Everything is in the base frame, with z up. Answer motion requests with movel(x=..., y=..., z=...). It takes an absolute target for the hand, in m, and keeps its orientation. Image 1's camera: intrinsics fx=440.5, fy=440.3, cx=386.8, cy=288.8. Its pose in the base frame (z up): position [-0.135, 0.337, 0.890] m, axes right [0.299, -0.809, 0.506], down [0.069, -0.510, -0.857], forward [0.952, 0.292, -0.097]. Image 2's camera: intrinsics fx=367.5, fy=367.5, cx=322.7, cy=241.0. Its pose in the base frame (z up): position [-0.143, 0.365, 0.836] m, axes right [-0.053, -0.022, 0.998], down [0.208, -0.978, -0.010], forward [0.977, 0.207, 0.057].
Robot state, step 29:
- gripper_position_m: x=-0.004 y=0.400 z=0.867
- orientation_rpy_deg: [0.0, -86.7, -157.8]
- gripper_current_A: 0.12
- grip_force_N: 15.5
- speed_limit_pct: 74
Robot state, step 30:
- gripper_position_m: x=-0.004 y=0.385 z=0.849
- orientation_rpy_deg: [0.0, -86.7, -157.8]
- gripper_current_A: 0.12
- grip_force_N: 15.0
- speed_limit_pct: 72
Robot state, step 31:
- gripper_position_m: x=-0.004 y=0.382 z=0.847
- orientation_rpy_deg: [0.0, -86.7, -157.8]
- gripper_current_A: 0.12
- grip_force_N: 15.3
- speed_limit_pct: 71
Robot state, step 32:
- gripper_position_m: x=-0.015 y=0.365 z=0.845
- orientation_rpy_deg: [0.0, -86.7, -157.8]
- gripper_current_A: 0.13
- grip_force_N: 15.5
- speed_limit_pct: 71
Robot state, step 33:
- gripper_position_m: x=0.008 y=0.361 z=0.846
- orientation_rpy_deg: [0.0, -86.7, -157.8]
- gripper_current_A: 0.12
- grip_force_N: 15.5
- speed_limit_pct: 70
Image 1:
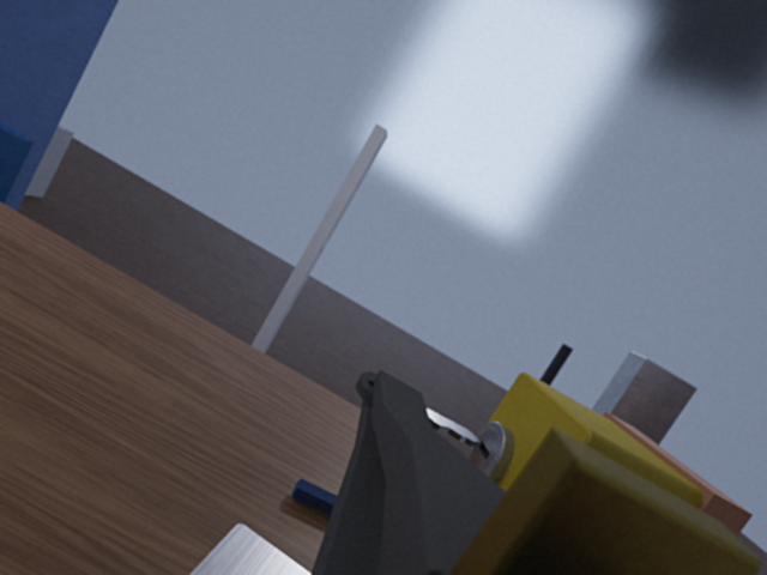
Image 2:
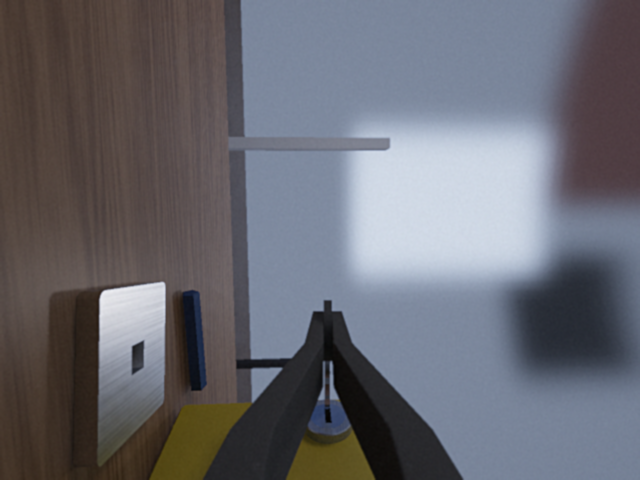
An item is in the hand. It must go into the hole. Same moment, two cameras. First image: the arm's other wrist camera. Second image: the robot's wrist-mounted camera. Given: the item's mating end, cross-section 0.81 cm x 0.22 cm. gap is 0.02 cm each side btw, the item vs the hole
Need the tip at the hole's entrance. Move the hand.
movel(x=0.005, y=0.358, z=0.846)
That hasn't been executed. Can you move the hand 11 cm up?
movel(x=0.008, y=0.361, z=0.956)
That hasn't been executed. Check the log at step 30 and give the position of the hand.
x=-0.004 y=0.385 z=0.849
